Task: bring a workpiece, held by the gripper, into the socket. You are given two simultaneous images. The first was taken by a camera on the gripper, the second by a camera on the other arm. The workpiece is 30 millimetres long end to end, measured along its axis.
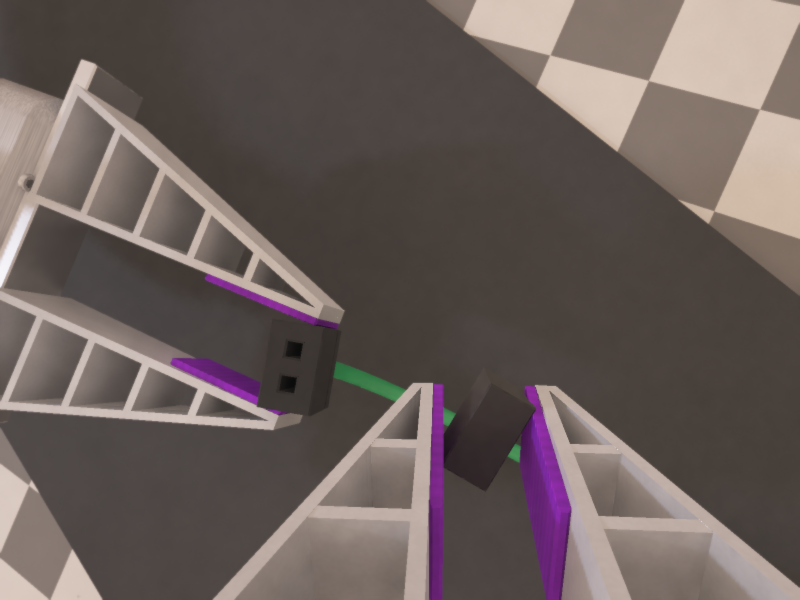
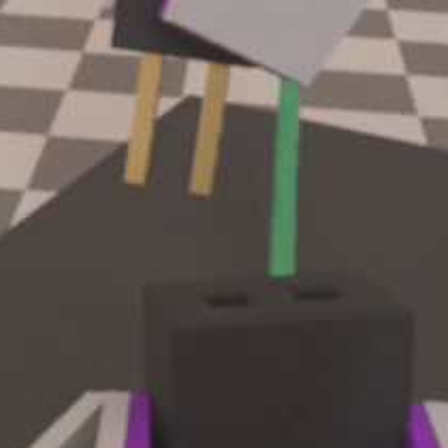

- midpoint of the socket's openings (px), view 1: (290, 367)
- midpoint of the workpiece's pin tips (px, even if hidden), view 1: (475, 396)
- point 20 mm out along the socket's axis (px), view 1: (264, 369)
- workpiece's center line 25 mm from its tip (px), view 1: (485, 429)
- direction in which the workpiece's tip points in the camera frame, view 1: [0.06, -0.08, 1.00]
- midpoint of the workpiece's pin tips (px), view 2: (168, 187)
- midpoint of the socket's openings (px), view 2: (272, 295)
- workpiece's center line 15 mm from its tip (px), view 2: (186, 63)
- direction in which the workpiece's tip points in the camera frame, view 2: [-0.14, 0.98, 0.15]
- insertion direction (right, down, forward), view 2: [0.02, 0.98, 0.21]
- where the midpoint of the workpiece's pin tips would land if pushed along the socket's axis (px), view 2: (168, 195)
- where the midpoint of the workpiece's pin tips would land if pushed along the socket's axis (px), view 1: (475, 395)

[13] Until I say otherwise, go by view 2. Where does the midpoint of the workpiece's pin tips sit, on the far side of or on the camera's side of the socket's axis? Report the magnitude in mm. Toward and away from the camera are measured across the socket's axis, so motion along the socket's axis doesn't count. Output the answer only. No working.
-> far side, 41.5 mm

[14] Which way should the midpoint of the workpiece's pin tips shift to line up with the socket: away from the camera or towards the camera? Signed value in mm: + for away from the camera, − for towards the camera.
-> -41.5

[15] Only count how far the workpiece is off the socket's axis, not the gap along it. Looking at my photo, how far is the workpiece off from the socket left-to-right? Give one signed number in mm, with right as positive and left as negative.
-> -10.5 mm

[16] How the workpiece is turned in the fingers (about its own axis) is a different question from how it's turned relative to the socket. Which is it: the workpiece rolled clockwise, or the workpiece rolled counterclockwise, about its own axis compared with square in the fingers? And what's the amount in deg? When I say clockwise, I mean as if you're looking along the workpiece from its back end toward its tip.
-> clockwise, 30°

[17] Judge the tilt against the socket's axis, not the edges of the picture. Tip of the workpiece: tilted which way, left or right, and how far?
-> 9° to the left

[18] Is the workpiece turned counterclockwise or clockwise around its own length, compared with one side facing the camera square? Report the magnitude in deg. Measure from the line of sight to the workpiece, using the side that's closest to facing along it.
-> clockwise, 8°

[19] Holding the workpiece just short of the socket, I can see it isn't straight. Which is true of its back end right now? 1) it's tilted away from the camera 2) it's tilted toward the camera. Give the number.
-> 1

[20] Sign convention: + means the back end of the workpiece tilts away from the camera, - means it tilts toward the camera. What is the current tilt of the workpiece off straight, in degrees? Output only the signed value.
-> +4

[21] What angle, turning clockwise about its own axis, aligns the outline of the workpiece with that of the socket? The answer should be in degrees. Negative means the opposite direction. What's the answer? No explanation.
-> -21

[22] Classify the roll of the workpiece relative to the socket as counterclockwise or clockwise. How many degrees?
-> clockwise, 21°
